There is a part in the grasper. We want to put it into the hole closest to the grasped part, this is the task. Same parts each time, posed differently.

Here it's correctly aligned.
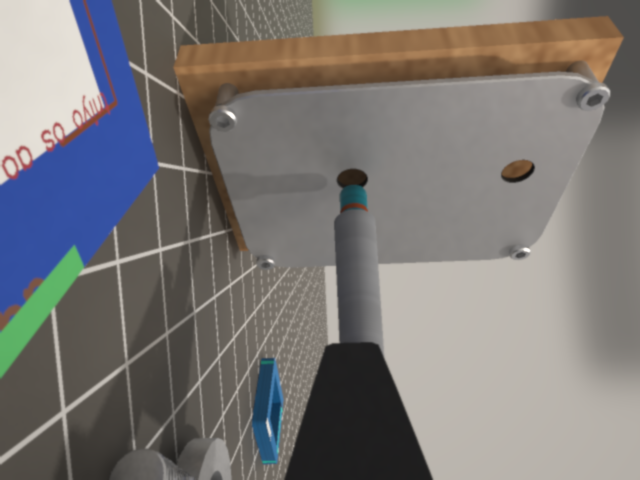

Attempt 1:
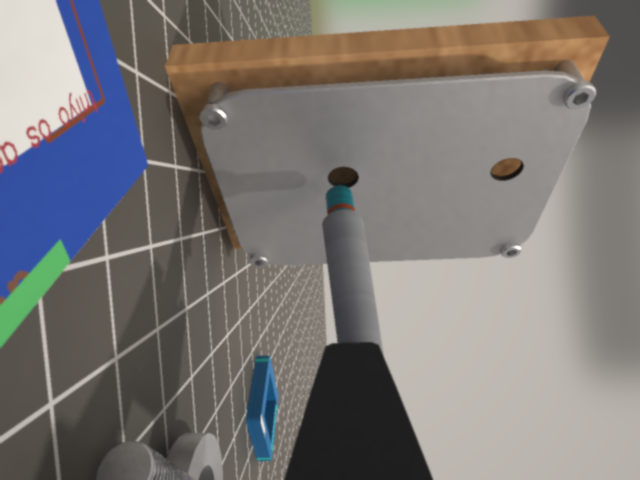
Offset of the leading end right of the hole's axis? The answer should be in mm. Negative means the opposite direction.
-1.4
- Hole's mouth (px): [343, 178]
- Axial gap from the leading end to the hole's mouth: 6.7 mm

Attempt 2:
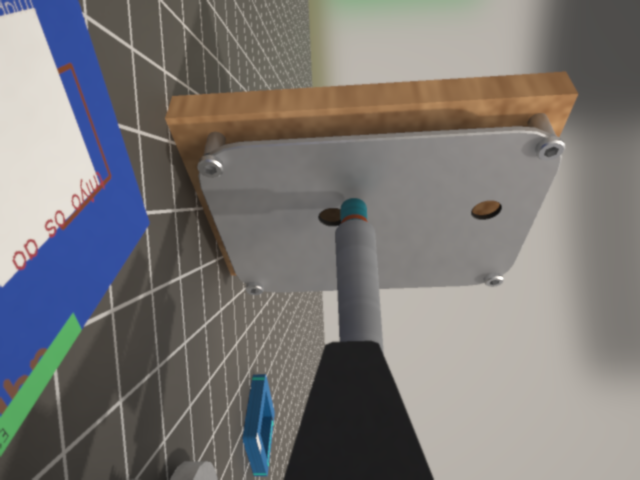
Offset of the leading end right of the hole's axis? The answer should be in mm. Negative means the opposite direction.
6.2
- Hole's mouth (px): [332, 217]
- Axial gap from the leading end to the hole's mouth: 3.1 mm

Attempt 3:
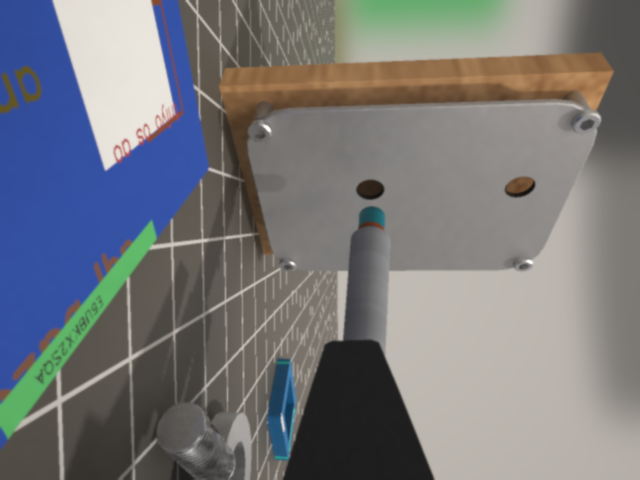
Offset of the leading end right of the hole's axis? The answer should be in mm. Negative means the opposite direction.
0.3
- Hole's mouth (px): [370, 190]
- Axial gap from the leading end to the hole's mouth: 14.8 mm
